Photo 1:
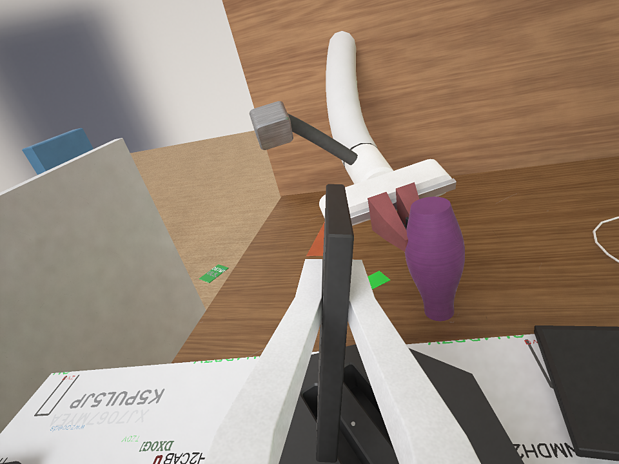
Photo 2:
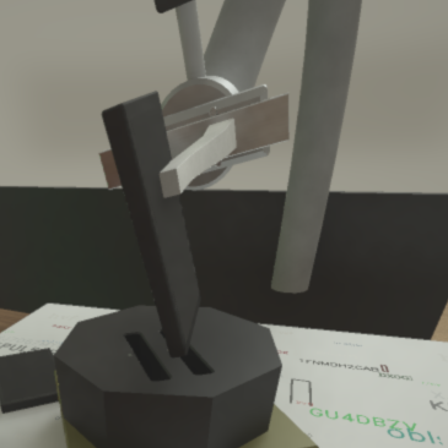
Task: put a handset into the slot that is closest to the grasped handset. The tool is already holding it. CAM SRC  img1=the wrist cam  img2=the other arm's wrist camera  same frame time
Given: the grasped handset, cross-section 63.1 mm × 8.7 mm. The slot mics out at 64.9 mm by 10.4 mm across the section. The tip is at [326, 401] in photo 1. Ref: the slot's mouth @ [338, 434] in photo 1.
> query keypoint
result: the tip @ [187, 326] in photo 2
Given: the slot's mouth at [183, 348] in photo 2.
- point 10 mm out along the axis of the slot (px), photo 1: [334, 422]
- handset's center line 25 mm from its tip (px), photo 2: [176, 283]
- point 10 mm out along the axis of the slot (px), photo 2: [184, 332]
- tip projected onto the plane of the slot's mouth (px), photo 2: [185, 354]
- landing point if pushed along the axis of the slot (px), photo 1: [333, 421]
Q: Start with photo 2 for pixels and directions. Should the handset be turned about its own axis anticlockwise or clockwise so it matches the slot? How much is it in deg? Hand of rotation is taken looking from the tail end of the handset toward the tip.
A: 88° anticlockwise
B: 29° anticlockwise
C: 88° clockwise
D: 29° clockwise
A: B
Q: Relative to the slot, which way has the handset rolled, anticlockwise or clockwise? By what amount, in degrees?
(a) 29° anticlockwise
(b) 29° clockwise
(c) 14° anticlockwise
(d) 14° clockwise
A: b
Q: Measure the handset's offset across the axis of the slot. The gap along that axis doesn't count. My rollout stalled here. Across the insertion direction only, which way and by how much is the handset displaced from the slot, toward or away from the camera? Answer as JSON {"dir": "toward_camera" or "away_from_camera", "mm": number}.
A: {"dir": "toward_camera", "mm": 7}
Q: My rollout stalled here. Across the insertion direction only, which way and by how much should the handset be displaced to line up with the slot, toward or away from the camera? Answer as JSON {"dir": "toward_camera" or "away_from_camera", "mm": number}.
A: {"dir": "away_from_camera", "mm": 7}
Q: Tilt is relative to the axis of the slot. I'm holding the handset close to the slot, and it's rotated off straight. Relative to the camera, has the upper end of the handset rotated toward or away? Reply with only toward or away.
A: toward
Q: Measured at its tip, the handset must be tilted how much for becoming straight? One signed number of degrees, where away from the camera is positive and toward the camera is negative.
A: -6°
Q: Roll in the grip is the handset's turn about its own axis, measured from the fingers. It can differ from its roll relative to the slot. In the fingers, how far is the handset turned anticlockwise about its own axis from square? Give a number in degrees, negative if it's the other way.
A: 0
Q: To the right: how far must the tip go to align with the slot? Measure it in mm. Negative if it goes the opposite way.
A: -1
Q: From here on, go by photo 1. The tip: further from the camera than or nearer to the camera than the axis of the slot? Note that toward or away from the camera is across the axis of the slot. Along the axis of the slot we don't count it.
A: further
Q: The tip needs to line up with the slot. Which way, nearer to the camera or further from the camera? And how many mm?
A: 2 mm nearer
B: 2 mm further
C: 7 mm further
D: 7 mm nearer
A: D
